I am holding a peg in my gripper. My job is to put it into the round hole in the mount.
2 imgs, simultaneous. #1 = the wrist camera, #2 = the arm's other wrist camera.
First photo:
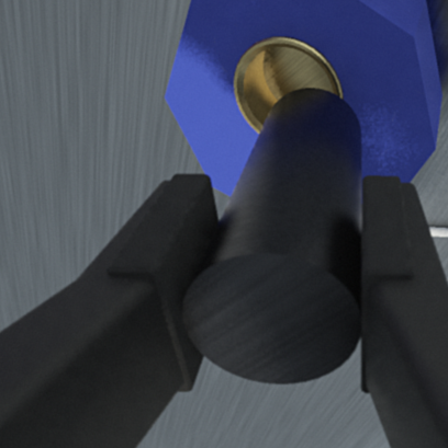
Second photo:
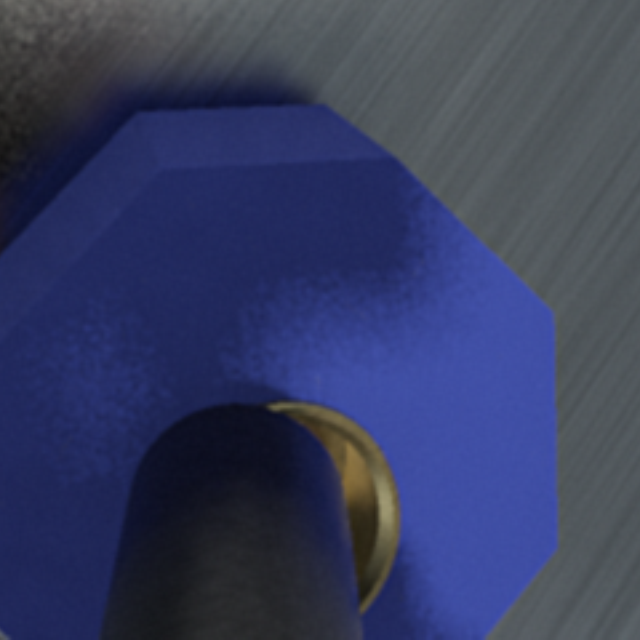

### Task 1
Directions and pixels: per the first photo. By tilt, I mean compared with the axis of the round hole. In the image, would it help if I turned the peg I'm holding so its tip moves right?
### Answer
Yes
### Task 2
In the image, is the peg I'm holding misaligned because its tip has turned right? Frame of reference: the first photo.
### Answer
No
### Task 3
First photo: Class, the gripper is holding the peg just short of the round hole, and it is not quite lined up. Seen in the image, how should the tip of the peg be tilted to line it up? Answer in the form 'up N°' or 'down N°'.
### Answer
up 5°
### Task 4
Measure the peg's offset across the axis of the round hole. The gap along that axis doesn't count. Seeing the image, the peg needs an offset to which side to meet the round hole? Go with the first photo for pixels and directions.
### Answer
The left
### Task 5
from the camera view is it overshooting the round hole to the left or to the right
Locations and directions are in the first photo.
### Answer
to the right
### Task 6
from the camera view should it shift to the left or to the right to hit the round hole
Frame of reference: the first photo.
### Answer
to the left
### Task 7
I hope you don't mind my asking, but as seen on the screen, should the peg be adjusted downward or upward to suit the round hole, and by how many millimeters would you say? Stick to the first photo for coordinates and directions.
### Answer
Upward, 6.2 mm
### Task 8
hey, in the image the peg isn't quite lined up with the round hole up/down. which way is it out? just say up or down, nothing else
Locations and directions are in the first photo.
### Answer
down
